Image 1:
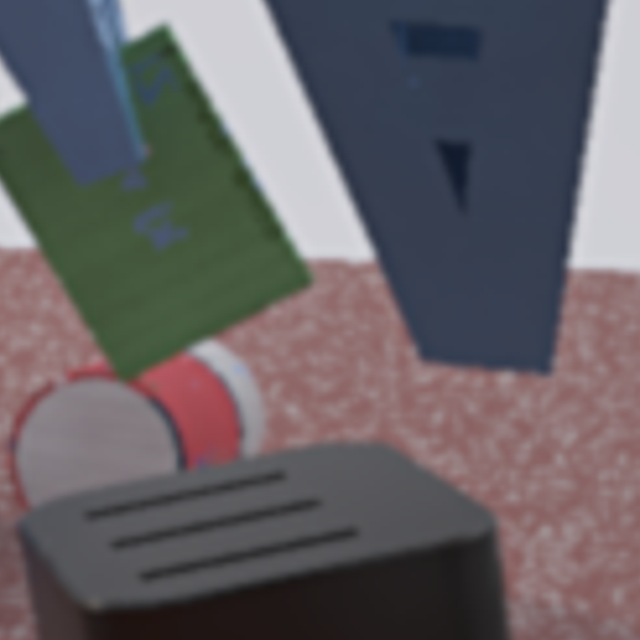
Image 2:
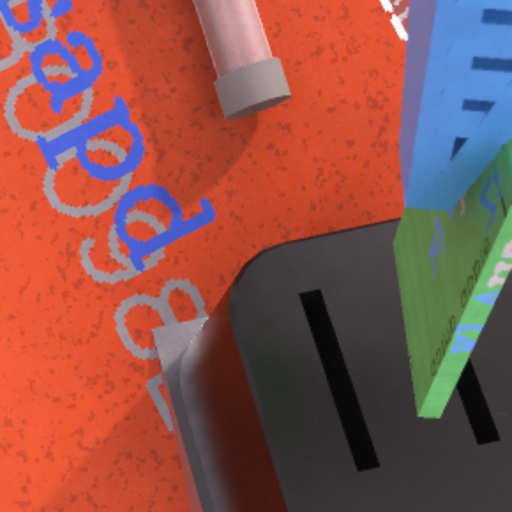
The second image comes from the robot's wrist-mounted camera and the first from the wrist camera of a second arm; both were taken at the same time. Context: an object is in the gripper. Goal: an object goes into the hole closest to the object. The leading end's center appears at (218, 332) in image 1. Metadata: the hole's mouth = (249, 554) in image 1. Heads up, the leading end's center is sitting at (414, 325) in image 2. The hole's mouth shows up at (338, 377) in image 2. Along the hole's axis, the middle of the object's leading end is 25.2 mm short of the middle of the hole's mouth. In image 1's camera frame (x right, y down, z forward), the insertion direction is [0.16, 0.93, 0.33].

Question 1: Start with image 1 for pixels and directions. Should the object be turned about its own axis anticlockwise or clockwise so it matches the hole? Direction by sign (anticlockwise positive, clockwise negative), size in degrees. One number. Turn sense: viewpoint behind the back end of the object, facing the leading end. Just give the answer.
19

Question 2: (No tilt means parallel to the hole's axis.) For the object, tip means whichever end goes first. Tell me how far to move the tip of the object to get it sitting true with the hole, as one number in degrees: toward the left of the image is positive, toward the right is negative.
21°

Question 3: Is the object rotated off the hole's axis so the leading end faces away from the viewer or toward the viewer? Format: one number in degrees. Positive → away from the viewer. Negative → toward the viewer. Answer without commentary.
5

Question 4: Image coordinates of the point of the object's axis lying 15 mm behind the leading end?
(148, 215)

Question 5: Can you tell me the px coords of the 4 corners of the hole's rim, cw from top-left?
(138, 574), (353, 528), (361, 534), (143, 580)

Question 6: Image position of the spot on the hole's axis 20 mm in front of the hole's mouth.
(222, 379)

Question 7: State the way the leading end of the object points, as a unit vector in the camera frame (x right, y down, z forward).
[0.50, 0.78, 0.37]

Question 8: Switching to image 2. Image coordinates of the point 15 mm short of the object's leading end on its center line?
(450, 231)

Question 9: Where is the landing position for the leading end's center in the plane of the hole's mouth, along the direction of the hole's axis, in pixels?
(339, 379)

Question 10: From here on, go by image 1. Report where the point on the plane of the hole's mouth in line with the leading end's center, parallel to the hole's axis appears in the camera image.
(252, 553)

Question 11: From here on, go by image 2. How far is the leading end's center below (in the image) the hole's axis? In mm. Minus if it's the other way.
0
